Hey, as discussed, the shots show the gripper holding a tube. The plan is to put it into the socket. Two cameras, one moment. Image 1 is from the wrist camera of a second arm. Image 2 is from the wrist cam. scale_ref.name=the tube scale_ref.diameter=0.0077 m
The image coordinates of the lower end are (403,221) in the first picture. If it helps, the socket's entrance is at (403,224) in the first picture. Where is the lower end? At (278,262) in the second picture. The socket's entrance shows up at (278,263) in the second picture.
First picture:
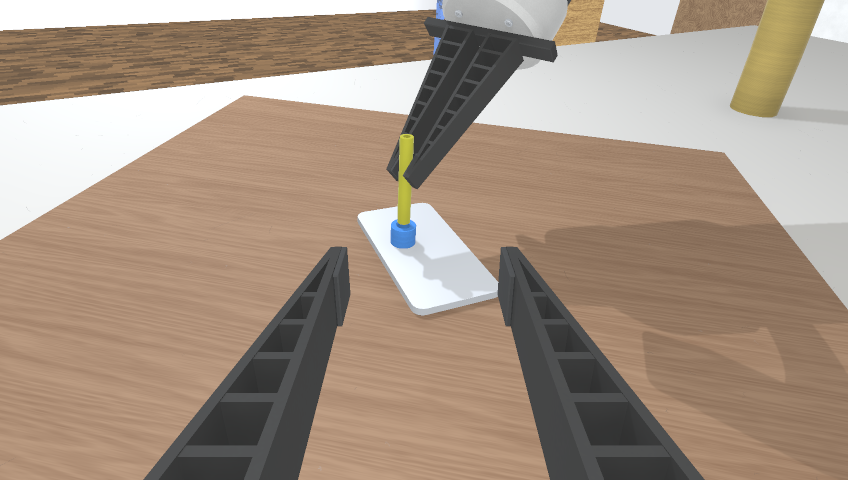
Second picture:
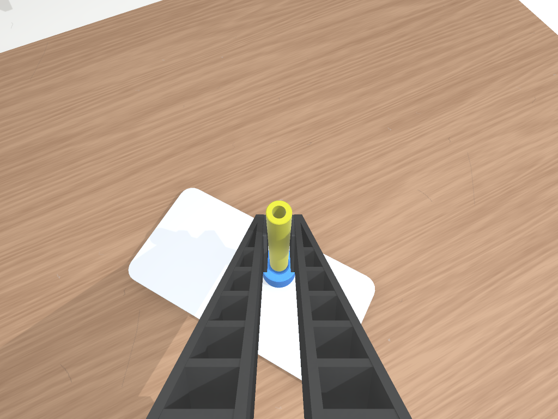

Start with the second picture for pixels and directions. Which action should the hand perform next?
It's lined up and straight, so slide it straight in.
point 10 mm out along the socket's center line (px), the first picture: (404,210)
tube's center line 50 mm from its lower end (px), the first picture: (406,143)
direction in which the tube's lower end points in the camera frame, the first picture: [-0.05, 0.84, 0.54]
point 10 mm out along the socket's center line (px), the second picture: (278,257)
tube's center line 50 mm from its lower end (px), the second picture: (278,217)
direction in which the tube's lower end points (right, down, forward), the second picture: [0.00, 0.40, 0.91]
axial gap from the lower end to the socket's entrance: 0.0021 m
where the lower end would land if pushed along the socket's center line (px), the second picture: (278,263)
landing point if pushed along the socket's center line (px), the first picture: (403,224)
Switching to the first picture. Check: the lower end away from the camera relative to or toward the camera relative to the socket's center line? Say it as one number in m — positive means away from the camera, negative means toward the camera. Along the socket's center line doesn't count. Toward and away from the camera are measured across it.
0.0000
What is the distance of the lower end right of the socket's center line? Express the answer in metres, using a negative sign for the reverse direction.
-0.0001
